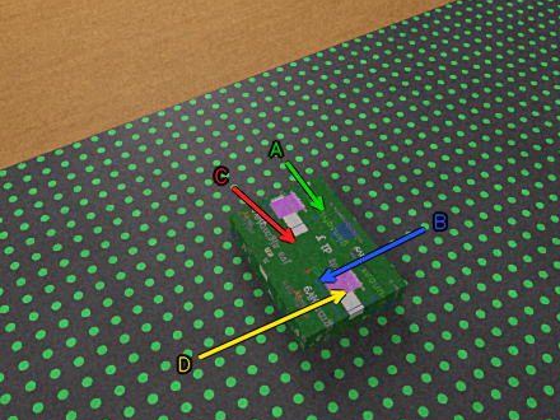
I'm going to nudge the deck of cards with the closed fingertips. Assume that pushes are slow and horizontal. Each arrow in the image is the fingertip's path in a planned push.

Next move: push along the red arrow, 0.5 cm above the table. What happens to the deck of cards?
It slides along with almost no turn.
